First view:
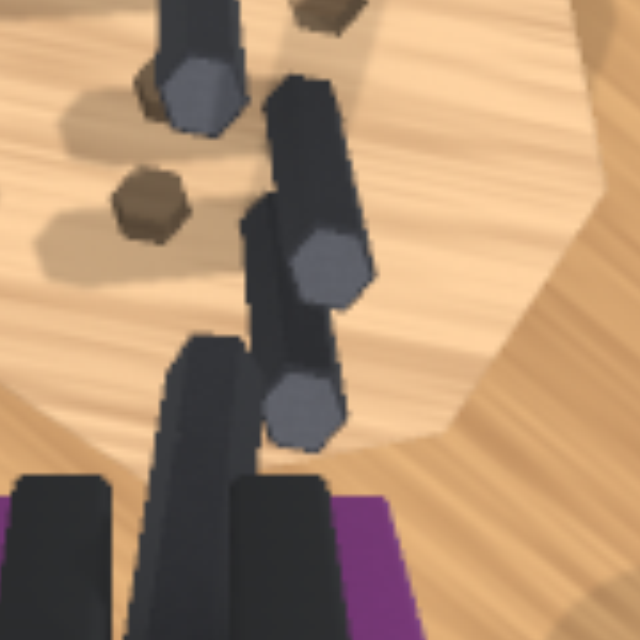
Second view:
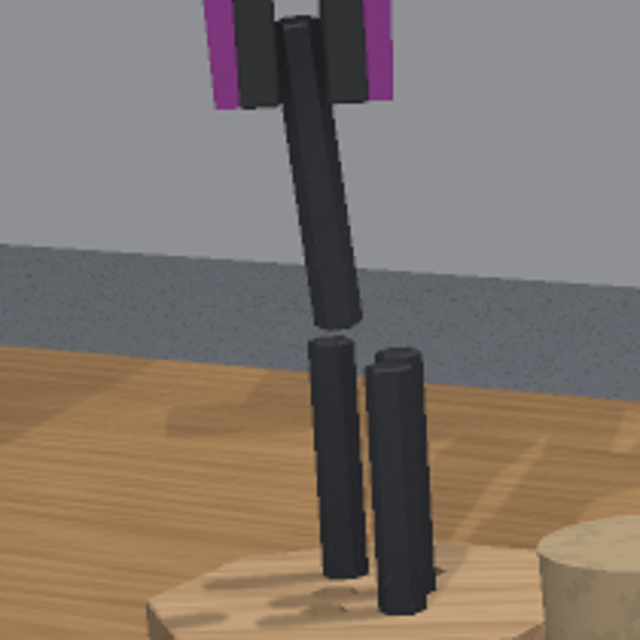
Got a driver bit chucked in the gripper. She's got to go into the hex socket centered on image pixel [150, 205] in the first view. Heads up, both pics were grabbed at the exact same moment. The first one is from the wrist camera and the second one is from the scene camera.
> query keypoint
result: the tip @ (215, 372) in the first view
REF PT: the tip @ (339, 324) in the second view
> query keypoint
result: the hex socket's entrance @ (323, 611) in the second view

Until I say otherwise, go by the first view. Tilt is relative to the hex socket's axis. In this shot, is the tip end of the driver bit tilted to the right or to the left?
It's tilted to the right.
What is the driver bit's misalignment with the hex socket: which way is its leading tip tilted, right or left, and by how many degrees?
Right, 5 degrees
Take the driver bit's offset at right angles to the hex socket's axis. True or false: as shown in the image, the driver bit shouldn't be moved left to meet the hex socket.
False
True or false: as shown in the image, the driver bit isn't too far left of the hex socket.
True
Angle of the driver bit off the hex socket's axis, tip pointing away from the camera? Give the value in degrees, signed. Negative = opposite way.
-6
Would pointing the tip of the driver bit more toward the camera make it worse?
Yes
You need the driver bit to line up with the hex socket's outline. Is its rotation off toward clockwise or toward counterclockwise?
It's off toward counterclockwise.
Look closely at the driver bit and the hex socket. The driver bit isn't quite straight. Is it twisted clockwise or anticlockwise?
anticlockwise
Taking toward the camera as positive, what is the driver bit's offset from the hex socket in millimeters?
3.0 mm
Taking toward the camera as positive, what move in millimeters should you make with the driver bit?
-3.0 mm
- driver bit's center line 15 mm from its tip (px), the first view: (202, 487)
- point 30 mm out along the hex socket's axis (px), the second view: (311, 422)
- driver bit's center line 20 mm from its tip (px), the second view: (320, 199)
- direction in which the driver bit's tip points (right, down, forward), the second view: [0.11, 0.93, 0.36]
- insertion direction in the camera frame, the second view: [0.04, 0.97, 0.25]
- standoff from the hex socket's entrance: 44.3 mm
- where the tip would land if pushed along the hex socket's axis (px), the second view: (357, 603)
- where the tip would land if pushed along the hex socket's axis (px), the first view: (206, 173)
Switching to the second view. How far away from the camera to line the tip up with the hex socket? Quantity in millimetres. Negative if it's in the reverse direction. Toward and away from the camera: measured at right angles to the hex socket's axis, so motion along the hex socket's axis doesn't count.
-3.2
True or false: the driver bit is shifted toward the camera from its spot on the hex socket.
False
